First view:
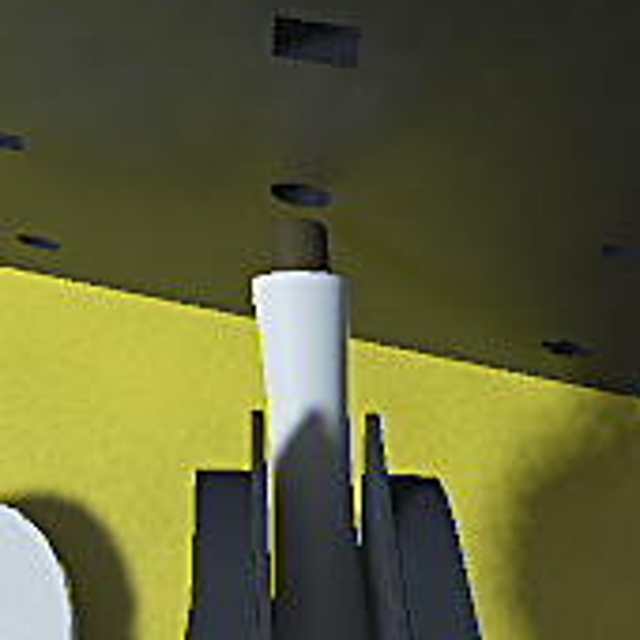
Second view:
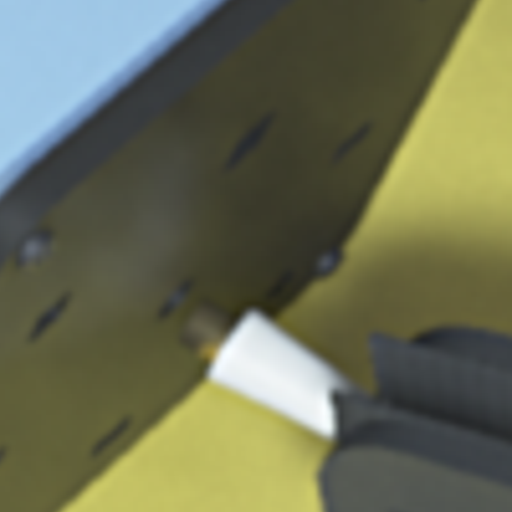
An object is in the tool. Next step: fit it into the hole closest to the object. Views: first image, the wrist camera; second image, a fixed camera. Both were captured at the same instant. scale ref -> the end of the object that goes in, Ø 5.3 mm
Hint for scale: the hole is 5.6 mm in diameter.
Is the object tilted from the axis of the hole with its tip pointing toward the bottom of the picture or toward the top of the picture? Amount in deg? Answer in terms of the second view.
8 deg down
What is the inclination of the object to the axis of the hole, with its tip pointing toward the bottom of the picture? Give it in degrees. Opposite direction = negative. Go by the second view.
8
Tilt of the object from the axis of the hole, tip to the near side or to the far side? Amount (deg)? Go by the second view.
6 deg to the near side
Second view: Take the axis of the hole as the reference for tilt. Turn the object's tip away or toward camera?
away
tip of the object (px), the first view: (297, 227)
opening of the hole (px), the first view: (300, 195)
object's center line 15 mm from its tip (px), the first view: (308, 417)
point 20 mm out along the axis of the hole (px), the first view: (273, 445)
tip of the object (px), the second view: (191, 319)
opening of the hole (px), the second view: (175, 299)
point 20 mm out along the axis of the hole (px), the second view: (326, 421)
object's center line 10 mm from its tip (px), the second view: (275, 370)
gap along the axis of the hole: 2.5 mm
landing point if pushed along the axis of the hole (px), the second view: (173, 305)
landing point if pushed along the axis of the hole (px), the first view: (300, 200)
